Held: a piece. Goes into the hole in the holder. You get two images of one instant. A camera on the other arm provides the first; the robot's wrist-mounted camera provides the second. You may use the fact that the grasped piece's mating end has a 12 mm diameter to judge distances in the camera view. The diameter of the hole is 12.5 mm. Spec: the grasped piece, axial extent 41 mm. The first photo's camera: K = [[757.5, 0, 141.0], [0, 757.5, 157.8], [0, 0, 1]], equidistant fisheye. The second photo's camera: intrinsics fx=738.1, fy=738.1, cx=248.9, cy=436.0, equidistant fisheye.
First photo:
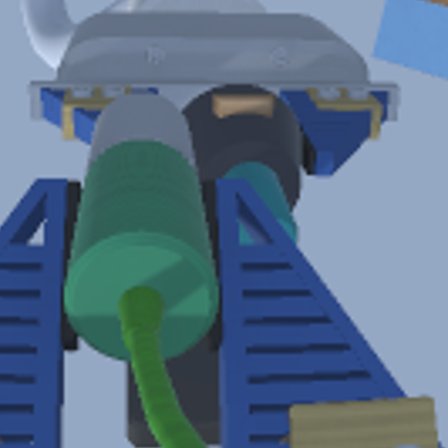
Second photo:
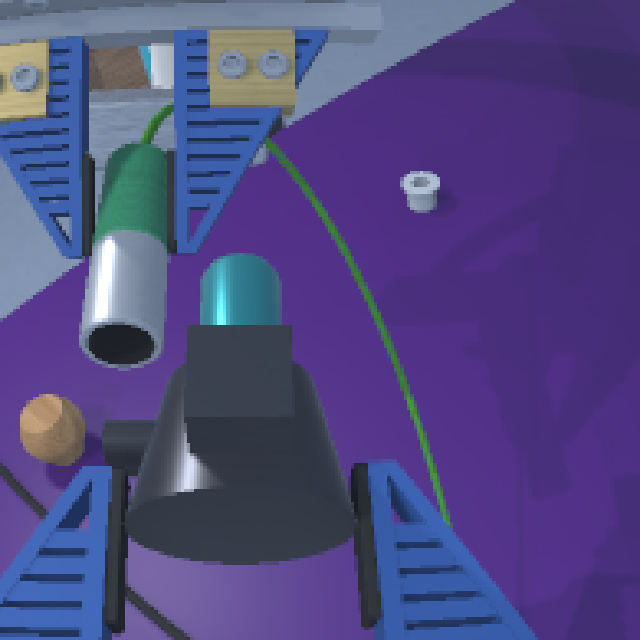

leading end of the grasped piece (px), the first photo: x=266, y=243
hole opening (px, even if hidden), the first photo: x=141, y=137
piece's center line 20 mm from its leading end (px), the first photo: x=249, y=191
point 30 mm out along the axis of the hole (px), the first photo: x=141, y=88
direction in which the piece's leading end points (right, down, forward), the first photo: [0.02, 0.41, -0.91]
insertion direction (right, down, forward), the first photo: [0.00, 0.35, -0.94]
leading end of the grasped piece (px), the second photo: x=240, y=275
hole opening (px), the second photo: x=121, y=345
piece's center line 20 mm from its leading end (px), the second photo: x=240, y=386
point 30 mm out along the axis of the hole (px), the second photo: x=108, y=497
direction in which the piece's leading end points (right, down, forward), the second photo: [-0.01, -0.90, 0.44]
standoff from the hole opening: 2.0 mm
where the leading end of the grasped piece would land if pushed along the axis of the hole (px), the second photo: x=240, y=265
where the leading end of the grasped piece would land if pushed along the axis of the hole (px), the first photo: x=268, y=248
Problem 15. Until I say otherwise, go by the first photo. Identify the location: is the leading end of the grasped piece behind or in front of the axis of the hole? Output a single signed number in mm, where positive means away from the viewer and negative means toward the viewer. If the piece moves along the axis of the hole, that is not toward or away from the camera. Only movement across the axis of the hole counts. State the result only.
24.1
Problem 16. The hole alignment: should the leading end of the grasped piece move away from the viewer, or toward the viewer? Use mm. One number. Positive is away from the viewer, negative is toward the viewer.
-24.1
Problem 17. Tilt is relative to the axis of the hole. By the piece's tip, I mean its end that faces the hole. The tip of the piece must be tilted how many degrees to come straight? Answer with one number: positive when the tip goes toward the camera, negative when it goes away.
+4°
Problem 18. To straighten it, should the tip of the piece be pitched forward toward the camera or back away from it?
The tip should be pitched forward toward the camera.
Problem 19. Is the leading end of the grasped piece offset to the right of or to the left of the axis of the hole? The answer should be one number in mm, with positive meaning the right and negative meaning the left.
16.8
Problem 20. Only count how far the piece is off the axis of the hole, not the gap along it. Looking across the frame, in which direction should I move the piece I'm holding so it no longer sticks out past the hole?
To the left.
